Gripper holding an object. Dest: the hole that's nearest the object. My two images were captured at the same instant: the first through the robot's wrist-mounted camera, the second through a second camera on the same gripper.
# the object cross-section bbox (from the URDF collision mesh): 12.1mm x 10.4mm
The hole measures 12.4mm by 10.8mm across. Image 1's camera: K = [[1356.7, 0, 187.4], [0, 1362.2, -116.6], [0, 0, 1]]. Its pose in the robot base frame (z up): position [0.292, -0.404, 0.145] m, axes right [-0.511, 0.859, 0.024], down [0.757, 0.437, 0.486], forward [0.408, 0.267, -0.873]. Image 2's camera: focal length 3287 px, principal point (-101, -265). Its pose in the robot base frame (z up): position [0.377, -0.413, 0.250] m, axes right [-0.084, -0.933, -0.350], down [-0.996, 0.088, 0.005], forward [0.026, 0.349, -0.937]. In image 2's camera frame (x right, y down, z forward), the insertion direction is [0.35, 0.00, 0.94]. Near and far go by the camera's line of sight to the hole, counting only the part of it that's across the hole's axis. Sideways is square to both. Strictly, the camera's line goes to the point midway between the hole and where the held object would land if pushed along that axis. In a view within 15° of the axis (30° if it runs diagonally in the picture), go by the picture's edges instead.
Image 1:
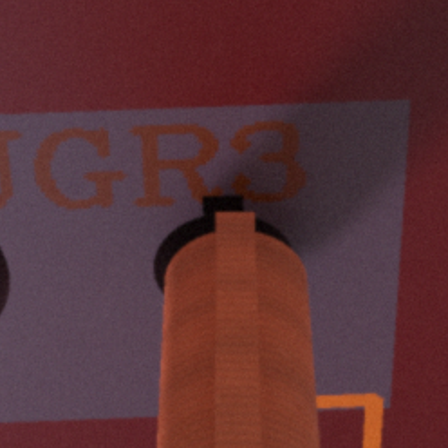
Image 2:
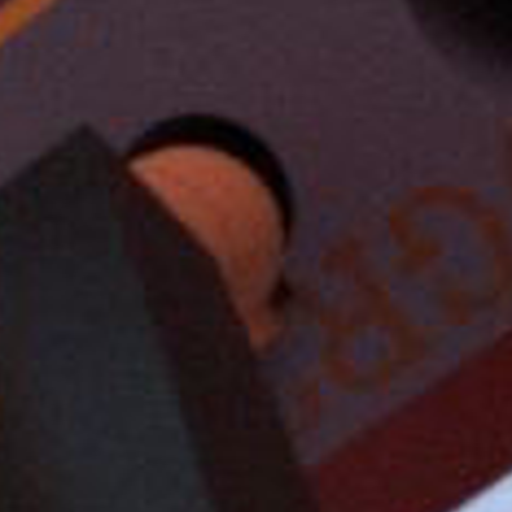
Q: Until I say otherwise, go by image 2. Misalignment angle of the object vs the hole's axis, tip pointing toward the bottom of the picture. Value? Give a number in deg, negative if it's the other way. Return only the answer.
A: 0
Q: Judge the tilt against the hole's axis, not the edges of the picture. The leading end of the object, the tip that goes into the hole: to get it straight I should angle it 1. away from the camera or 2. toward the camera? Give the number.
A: 2
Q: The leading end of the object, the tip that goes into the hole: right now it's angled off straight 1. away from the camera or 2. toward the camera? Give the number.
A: 1
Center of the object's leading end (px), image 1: (236, 283)
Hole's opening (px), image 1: (224, 266)
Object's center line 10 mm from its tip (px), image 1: (237, 395)
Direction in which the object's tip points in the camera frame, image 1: [0.02, -0.48, 0.87]
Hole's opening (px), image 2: (201, 207)
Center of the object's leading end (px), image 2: (190, 240)
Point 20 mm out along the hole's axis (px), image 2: (97, 261)
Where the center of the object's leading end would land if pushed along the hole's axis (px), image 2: (204, 232)
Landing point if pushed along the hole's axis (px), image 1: (233, 254)
